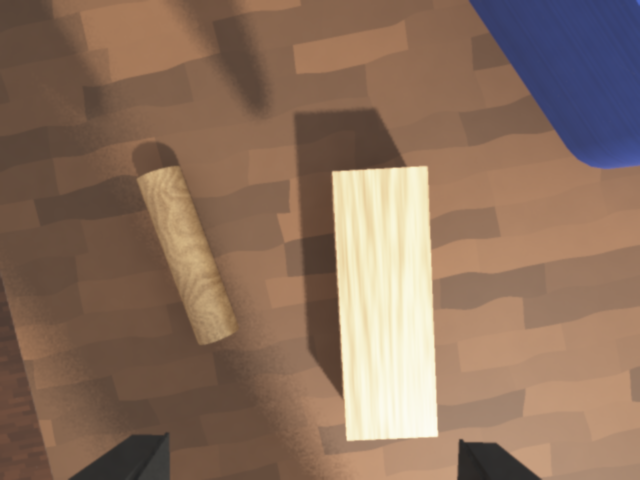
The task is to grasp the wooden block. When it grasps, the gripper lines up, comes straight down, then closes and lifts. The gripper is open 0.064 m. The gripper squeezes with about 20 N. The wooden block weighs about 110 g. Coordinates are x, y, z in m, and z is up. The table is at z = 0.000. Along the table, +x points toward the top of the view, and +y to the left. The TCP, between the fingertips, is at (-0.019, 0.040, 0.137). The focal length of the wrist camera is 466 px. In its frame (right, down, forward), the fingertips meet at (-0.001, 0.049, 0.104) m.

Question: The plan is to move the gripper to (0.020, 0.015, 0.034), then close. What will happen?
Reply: It's held firmly, and lifts cleanly.

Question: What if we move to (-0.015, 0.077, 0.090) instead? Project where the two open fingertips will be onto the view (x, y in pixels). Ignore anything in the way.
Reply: (103, 365) and (300, 369)

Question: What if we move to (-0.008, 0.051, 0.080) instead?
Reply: (194, 333) and (380, 337)

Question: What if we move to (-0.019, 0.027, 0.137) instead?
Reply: (227, 458) and (515, 465)

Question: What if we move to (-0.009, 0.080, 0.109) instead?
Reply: (60, 365) and (286, 370)

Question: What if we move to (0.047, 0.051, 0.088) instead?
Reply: (182, 171) and (385, 175)
